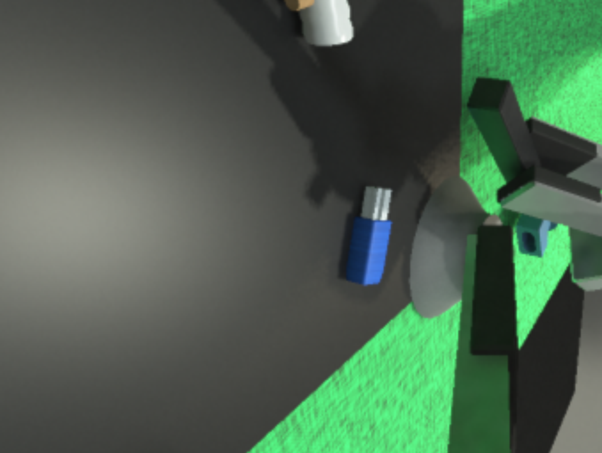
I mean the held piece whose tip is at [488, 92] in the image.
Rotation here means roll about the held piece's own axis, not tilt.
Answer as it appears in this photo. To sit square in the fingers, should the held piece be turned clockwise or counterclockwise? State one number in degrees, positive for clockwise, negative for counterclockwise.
-19
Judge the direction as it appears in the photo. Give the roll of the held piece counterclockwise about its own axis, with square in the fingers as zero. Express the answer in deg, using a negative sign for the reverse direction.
-19
